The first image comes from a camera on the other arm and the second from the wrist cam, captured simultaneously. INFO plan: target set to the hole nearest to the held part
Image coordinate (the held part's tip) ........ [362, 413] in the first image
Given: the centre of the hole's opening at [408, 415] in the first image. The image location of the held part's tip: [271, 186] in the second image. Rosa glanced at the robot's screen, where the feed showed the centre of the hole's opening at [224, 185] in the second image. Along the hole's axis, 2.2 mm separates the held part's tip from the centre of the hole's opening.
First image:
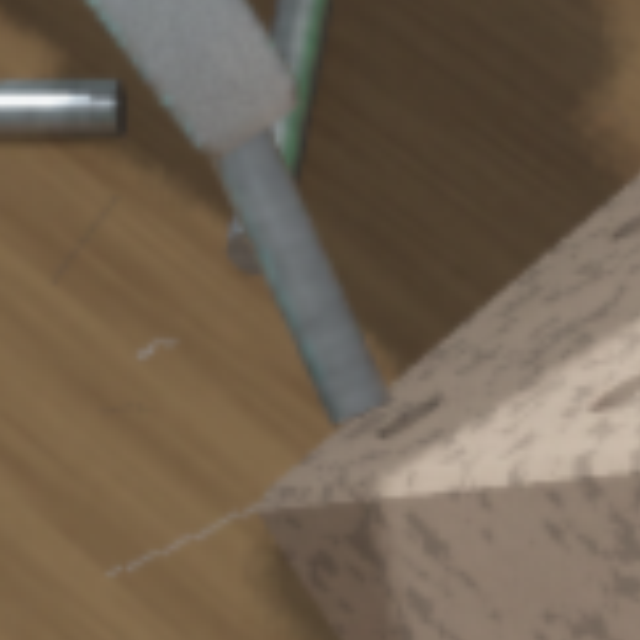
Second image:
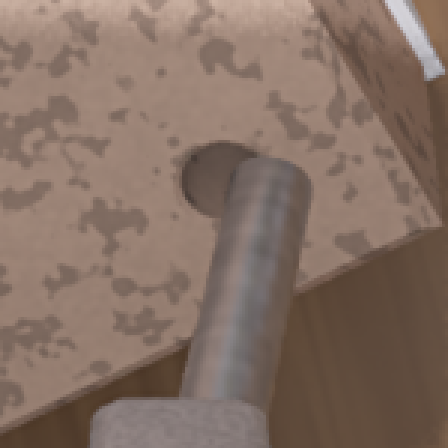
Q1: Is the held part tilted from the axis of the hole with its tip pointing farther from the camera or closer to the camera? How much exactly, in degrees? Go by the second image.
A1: 17.4° closer
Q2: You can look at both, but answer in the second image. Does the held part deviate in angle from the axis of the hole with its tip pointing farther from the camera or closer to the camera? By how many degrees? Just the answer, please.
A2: 17.4° closer
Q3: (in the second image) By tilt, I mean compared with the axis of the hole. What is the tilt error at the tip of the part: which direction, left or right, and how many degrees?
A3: Right, 7.9°
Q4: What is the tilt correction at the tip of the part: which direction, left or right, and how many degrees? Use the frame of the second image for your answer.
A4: Left, 7.9°
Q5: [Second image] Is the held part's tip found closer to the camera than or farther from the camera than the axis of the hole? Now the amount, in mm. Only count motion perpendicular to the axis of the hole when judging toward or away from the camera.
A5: 1.2 mm closer
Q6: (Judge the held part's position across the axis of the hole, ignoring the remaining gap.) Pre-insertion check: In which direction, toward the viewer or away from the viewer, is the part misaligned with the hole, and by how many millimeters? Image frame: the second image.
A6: Toward the viewer, 1.2 mm
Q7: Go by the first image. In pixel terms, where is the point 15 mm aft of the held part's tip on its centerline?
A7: [274, 220]
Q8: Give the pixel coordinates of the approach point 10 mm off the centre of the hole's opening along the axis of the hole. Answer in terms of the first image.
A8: [335, 299]
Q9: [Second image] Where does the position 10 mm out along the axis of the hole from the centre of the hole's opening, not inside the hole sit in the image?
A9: [219, 271]
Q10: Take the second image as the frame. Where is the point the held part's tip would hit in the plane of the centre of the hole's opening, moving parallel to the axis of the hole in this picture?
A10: [271, 169]
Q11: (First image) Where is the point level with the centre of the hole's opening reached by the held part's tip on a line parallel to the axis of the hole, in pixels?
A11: [377, 438]
